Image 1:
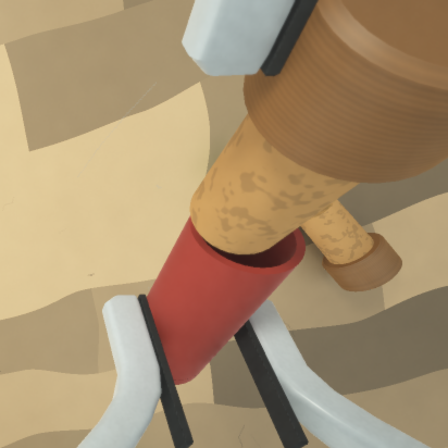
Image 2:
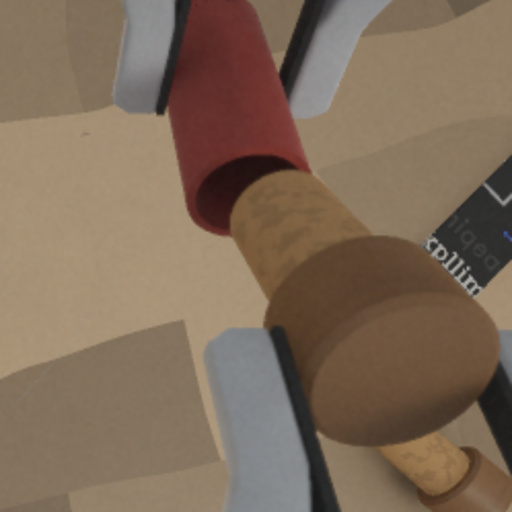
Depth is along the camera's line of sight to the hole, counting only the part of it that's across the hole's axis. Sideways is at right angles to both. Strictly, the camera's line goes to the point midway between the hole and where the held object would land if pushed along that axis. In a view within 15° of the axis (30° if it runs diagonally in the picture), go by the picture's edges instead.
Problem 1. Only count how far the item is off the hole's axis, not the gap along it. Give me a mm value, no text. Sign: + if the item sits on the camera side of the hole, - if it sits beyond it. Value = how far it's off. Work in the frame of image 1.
2.5
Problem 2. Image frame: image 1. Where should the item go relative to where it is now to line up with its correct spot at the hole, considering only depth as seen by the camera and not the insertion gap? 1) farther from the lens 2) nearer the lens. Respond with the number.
1
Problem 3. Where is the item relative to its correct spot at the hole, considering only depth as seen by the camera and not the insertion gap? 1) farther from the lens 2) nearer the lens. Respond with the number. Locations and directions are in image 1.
2
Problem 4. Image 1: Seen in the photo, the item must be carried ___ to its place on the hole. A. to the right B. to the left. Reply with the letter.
A
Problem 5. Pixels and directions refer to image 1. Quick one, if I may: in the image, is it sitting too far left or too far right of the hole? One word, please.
left
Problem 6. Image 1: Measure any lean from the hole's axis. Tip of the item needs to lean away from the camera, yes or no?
No
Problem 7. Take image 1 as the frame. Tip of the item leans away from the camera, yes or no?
Yes
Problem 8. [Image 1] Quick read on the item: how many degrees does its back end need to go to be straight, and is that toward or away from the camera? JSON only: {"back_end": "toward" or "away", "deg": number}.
{"back_end": "away", "deg": 15.4}
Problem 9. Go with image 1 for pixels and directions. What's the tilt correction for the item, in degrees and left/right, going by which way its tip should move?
7.4° right
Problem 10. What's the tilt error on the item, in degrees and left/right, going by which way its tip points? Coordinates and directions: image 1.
7.4° left
